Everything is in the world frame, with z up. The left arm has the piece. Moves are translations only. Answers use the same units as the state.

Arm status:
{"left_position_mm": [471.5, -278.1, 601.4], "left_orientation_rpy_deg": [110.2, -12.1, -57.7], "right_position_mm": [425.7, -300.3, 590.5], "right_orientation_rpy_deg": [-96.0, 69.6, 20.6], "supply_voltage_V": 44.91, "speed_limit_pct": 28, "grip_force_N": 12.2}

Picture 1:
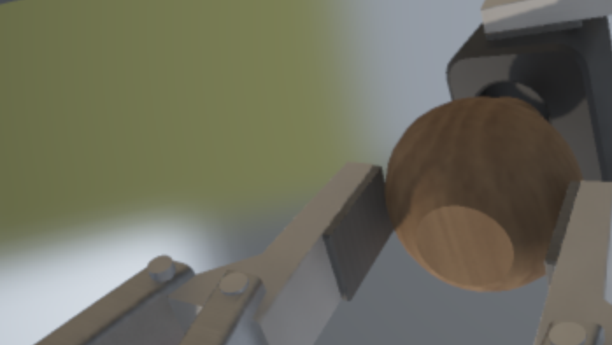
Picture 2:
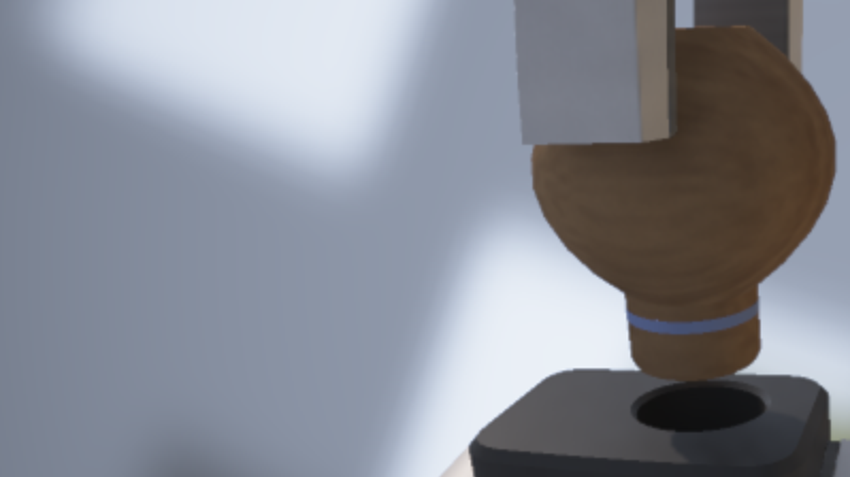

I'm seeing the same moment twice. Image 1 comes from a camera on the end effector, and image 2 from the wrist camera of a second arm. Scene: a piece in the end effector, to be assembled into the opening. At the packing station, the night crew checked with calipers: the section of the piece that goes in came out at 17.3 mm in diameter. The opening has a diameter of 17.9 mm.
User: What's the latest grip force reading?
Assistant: 12.2 N
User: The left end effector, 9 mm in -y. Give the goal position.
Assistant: [471.5, -287.1, 601.4]
